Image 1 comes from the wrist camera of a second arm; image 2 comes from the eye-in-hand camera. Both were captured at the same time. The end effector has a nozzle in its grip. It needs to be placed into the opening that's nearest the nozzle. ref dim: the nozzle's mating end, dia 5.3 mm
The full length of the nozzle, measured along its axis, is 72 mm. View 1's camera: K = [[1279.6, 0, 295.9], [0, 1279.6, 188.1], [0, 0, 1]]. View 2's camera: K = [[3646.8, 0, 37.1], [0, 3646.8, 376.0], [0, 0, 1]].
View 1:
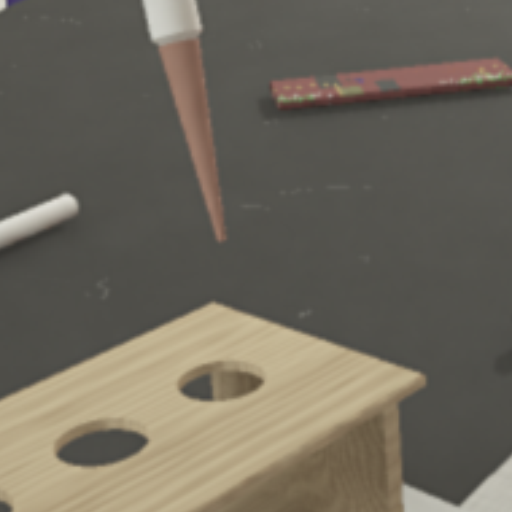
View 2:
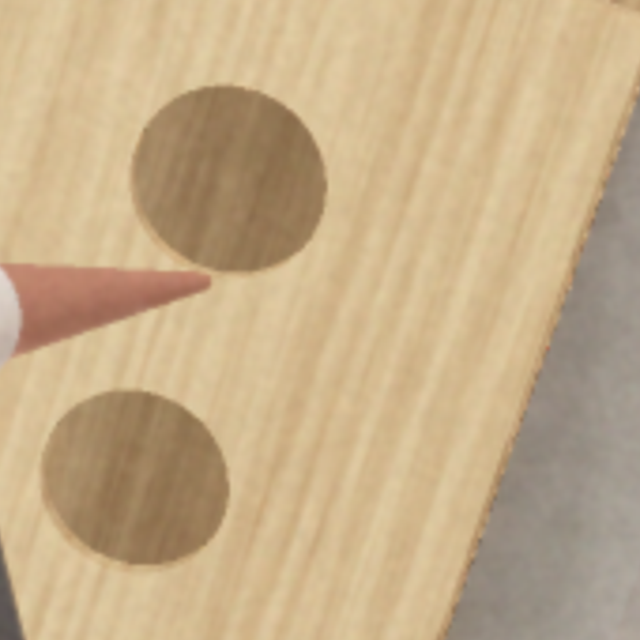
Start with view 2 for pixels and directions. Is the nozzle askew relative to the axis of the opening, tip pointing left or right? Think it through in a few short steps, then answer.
Tip at x=203, y=281
20 mm back along its center line: x=32, y=306
If it were straight, that would be at x=126, y=387
The difference has a component of 99.1 px left
At about 19.33 px/mm, that's 99.1 / 19.33 = 5.1 mm
Its rear end leans asin(5.1 / 20) = 15° that way, so its tip points right
Answer: Right
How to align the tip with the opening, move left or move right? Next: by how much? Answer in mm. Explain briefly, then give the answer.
Tip at x=203, y=281, opening at x=227, y=183
Gap along the axis ≈ 20.9 mm
Pushed straight in, it lands at x=269, y=190
Its miss has a component of 42.3 px right
Scale that way ≈ 16.2 px/mm
Offset = 42.3 / 16.2 = 2.6 mm
Answer: 2.6 mm left
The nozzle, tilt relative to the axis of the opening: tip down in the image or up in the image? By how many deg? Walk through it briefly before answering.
Tip at x=203, y=281
20 mm back along its center line: x=32, y=306
If it were straight, that would be at x=126, y=387
The difference has a component of 68.1 px up in the image
At about 18.93 px/mm, that's 68.1 / 18.93 = 3.6 mm
Its rear end leans asin(3.6 / 20) = 10° that way, so its tip points down in the image
Answer: 10° down
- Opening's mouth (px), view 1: x=221, y=380
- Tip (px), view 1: x=222, y=240
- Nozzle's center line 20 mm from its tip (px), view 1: x=189, y=90
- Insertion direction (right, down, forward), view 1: [0.08, 0.95, 0.32]
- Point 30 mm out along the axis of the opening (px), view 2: x=122, y=318
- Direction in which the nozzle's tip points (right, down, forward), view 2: [0.47, -0.09, 0.88]
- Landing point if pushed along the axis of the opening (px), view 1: x=236, y=384
